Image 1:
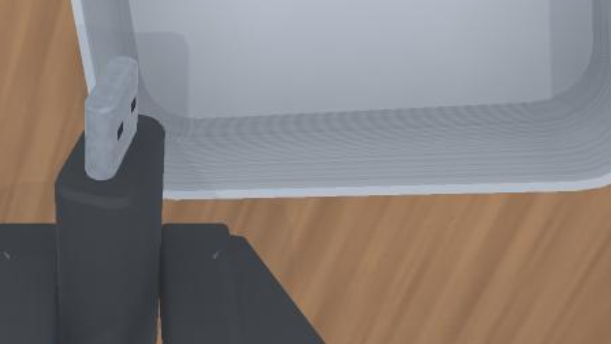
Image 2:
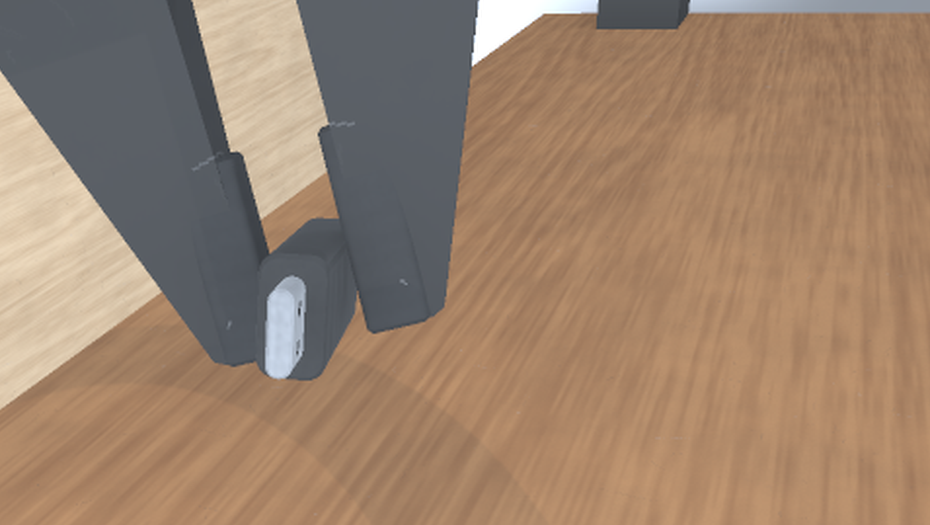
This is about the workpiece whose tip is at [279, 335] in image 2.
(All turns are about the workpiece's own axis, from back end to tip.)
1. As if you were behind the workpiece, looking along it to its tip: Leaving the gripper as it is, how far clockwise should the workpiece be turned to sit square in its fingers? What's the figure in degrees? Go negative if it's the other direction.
18

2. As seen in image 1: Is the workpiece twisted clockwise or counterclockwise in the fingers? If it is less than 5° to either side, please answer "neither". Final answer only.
clockwise

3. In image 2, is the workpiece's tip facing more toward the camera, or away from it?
toward

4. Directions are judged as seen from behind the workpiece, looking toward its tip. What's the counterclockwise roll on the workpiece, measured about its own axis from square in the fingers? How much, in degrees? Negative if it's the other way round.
18

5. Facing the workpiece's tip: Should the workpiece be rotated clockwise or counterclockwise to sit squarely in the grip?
counterclockwise
